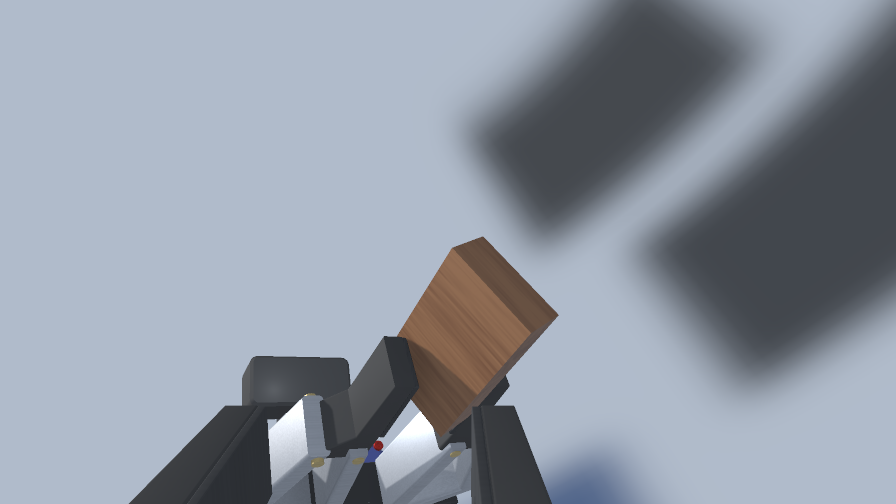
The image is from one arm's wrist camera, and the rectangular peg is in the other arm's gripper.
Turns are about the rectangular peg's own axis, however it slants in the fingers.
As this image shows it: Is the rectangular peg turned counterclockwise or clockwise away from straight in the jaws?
Counterclockwise

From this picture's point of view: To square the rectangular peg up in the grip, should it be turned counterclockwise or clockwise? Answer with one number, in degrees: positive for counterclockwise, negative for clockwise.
-28
